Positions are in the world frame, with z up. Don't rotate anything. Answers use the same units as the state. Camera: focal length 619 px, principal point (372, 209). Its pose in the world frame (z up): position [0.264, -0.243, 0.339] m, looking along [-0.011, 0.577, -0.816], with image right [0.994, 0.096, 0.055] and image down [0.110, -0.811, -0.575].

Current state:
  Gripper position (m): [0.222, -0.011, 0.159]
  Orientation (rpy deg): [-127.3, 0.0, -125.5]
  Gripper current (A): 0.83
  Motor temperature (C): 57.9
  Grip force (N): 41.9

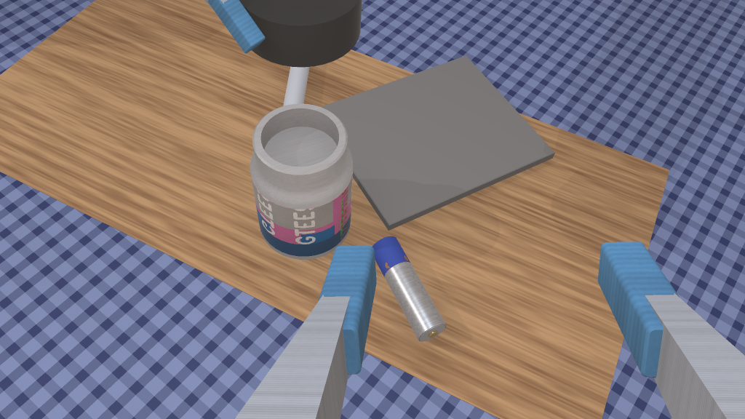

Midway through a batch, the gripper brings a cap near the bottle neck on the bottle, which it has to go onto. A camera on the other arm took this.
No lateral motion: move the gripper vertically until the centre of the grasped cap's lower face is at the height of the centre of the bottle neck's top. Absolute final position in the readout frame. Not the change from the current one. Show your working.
Now at [0.222, -0.011, 0.159]
Move by [0.000, 0.000, -0.066]
x: 0.222 + 0.000 = 0.222
y: -0.011 + 0.000 = -0.011
z: 0.159 - 0.066 = 0.093
Final answer: [0.222, -0.011, 0.093]

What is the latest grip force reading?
41.9 N
